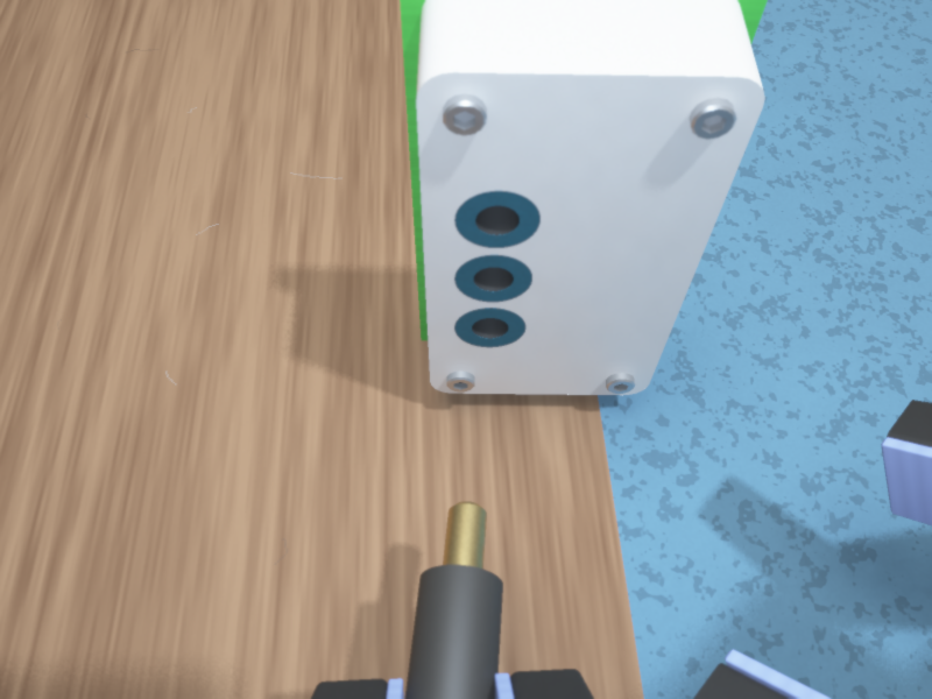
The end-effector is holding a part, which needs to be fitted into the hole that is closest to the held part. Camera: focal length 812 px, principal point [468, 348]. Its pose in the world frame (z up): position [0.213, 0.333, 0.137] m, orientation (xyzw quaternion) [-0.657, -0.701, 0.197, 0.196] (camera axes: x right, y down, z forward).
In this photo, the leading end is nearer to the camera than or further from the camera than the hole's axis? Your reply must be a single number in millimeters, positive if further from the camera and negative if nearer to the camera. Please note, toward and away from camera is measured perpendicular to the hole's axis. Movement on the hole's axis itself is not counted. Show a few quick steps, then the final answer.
Leading end at [468, 507], hole at [490, 328]
Gap along the axis ≈ 30.5 mm
Pushed straight in, it lands at [468, 328]
Its miss has a component of 0.0 px further from the camera
Scale that way ≈ 3.43 px/mm
Offset = 0.0 / 3.43 = 0.0 mm
Answer: 0.0
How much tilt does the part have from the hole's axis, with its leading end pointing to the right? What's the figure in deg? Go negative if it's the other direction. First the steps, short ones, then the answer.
Leading end at [468, 507]
20 mm back along its center line: [455, 650]
If it were straight, that would be at [467, 655]
The difference has a component of 11.9 px to the left
At about 7.86 px/mm, that's 11.9 / 7.86 = 1.5 mm
Its tail end leans asin(1.5 / 20) = 4° that way, so its leading end points to the right
Answer: 4
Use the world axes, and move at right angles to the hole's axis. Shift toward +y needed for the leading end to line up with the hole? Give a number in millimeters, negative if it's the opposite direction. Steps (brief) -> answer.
Move to the right ≈ 3.4 mm, along [-0.06, 1.00, 0.03]
Move further from the camera ≈ 0.0 mm, along [0.00, 0.03, -1.00]
y: 3.4 × 1.0 + 0.0 × 0.03 = 3.4 mm
Answer: 3.4
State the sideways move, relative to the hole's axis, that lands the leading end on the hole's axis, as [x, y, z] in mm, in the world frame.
[-0.2, 3.4, 0.1]
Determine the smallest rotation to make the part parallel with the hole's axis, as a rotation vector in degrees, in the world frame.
[0, 6, 5]
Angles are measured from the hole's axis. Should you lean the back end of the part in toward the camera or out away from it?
away
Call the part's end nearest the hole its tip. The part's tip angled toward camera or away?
away
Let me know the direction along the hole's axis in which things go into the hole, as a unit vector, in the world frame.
[-1.00, -0.06, 0.00]
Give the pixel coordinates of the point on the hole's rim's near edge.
[490, 317]
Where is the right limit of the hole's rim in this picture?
[508, 328]
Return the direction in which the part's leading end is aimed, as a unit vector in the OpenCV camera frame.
[0.08, -0.78, 0.62]
